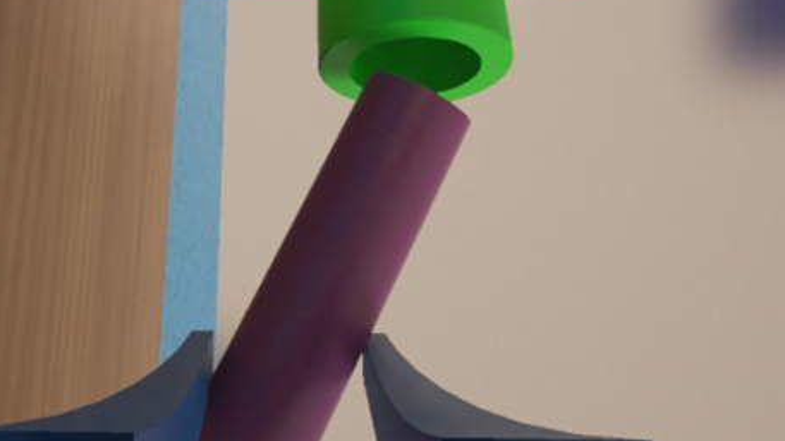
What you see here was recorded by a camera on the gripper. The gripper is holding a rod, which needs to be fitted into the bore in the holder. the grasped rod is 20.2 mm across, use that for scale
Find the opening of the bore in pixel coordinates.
(414, 69)

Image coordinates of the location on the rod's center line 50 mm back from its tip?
(288, 361)

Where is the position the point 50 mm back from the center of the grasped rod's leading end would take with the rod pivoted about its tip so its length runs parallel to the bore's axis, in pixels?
(446, 409)

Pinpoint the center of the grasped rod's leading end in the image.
(418, 99)

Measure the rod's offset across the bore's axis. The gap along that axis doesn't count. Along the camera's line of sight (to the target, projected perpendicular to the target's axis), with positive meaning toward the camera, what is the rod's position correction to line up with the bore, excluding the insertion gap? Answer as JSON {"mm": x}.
{"mm": -1.3}

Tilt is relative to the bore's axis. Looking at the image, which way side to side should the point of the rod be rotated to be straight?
Left

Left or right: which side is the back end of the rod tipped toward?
Left

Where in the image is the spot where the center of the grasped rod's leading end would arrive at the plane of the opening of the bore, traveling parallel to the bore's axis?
(415, 65)

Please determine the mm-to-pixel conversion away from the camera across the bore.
2.3

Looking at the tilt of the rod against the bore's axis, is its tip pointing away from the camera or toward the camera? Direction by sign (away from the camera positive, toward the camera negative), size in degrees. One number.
-8

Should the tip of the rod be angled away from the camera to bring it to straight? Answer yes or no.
yes
